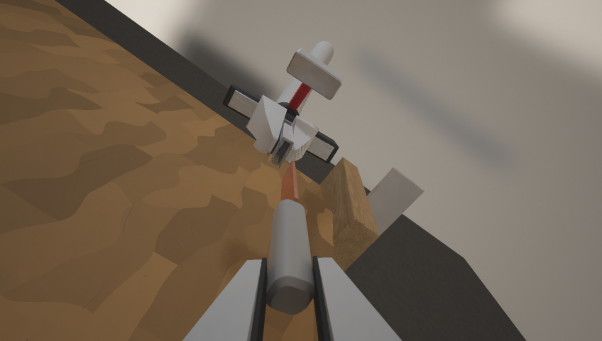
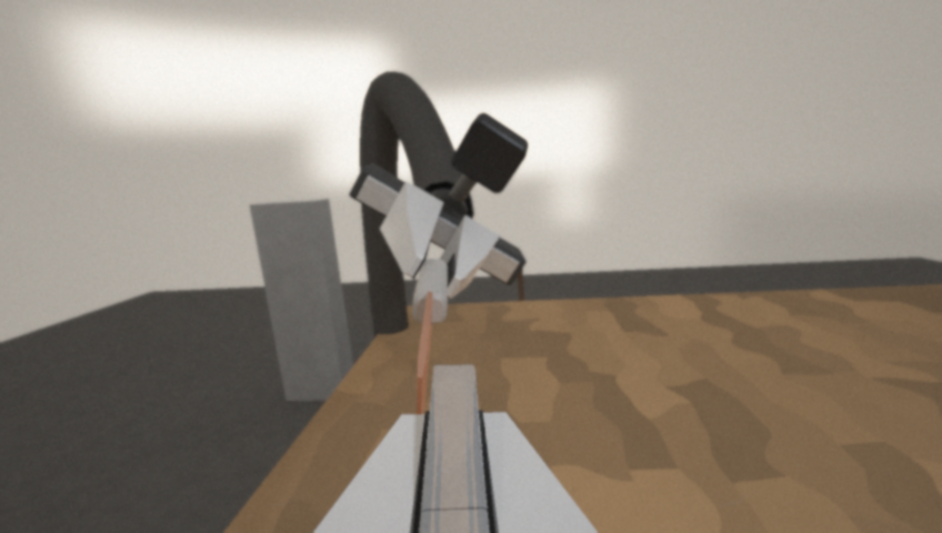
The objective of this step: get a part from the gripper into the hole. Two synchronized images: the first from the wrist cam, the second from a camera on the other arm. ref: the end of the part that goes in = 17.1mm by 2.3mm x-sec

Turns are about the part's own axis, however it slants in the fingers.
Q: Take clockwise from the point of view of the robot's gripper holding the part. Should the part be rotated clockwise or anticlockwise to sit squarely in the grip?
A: anticlockwise
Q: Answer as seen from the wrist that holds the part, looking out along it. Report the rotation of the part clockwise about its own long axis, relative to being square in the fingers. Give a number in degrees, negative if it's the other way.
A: 27
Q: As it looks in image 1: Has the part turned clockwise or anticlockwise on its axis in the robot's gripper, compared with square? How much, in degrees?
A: clockwise, 27°
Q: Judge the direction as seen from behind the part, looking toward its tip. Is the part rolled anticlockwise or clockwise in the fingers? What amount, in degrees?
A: clockwise, 27°
